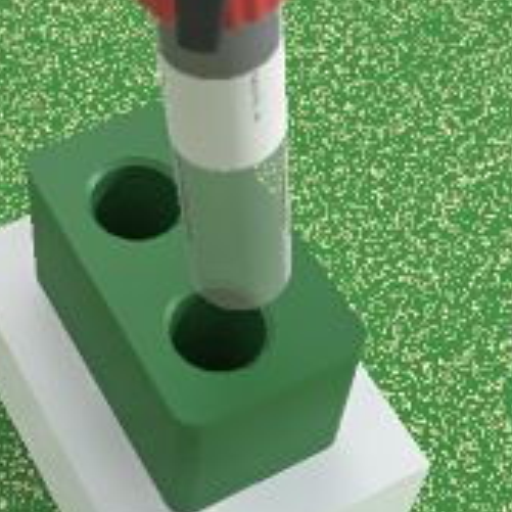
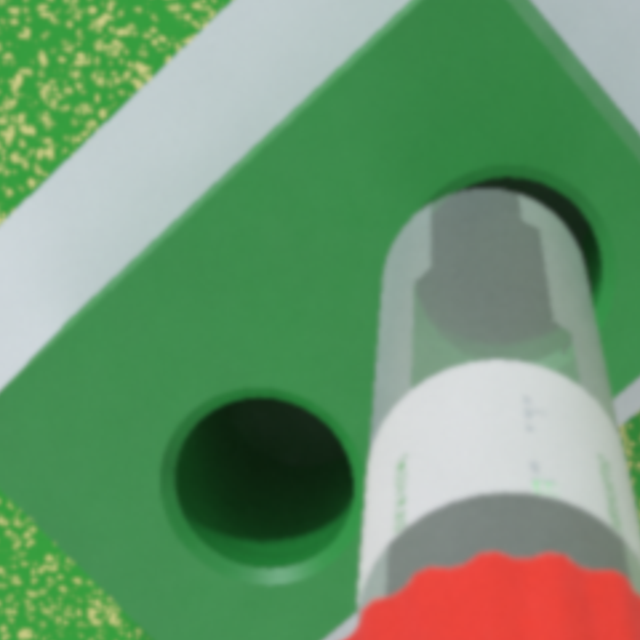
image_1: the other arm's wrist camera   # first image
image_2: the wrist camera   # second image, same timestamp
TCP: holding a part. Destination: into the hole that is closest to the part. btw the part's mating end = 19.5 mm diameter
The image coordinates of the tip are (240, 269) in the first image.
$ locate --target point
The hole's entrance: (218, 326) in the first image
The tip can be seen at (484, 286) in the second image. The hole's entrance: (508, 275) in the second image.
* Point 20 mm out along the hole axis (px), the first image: (224, 272)
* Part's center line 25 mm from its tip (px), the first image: (233, 194)
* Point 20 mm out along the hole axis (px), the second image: (507, 318)
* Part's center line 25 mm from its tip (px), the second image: (490, 383)
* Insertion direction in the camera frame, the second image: [0.00, -0.39, 0.92]
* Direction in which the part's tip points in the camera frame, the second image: [-0.04, -0.50, 0.87]
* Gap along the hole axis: 18.9 mm
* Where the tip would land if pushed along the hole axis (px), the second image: (487, 248)
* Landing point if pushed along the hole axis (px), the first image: (233, 319)
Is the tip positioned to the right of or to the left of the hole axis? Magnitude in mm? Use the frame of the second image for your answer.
2.2 mm left
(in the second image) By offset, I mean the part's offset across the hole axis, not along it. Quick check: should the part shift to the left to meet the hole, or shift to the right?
It should shift to the right.
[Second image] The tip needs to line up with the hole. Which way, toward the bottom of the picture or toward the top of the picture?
Down
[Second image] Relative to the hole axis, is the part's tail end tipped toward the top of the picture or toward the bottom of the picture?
Down
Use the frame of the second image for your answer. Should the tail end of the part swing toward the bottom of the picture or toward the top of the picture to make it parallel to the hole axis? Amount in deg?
7 deg up
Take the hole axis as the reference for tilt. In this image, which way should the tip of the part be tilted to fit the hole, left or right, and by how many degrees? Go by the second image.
Right, 2 degrees
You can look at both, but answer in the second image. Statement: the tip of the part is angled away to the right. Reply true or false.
false
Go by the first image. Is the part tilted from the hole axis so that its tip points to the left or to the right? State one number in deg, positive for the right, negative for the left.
+7
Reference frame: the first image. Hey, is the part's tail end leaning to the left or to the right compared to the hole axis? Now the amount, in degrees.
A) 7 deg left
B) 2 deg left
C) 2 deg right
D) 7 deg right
A
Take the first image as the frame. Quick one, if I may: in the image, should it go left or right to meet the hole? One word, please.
left
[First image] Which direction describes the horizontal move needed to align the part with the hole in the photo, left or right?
Left
